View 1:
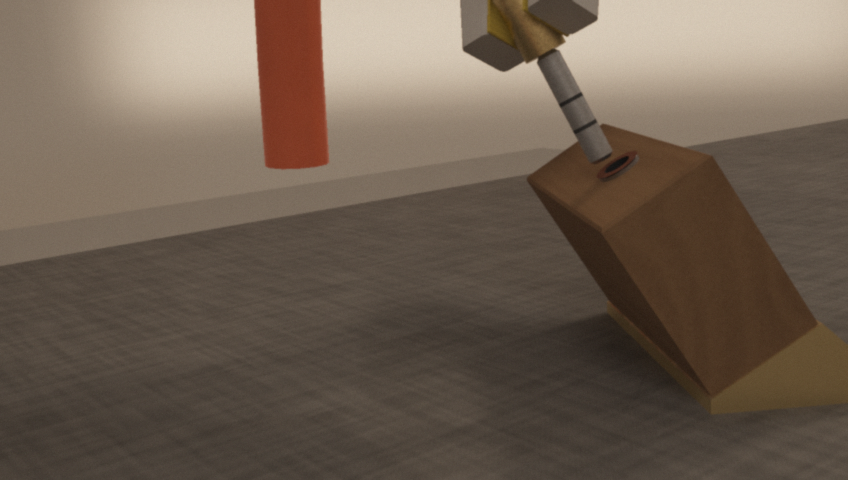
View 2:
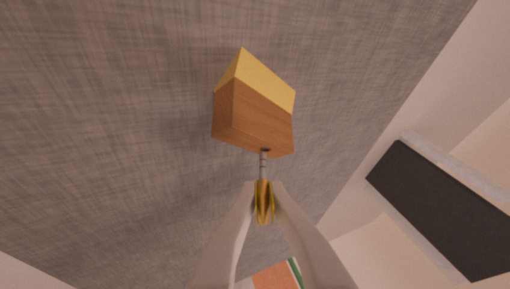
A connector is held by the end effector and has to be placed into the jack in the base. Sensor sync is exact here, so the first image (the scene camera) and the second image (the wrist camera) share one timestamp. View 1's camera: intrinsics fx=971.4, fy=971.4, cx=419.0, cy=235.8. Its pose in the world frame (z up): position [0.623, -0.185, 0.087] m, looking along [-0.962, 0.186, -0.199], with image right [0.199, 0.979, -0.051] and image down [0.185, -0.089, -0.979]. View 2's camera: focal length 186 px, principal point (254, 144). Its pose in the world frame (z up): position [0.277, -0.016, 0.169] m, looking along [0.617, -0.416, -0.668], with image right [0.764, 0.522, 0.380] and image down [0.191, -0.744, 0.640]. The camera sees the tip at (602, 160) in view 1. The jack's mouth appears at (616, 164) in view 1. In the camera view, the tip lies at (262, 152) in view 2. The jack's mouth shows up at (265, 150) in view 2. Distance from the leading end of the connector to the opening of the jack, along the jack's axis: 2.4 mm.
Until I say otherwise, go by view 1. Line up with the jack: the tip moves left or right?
right
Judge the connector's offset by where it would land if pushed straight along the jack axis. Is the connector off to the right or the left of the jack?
It's off to the left.
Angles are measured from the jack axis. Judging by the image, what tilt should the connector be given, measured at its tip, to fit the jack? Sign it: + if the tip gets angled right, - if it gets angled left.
5°
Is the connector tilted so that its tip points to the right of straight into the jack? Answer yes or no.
no
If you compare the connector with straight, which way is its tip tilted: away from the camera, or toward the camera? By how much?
Toward the camera, 10 degrees
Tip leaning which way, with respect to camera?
Toward the camera.
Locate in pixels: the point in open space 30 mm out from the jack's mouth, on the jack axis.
(550, 63)
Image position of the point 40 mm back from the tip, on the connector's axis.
(527, 17)
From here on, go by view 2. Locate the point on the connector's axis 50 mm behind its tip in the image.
(262, 203)
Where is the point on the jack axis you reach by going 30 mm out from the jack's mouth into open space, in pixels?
(266, 180)
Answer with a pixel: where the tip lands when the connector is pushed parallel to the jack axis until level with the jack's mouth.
(262, 150)
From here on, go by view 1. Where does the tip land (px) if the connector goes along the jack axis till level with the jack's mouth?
(607, 167)
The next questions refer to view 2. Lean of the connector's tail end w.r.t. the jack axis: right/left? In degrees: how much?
left, 1°
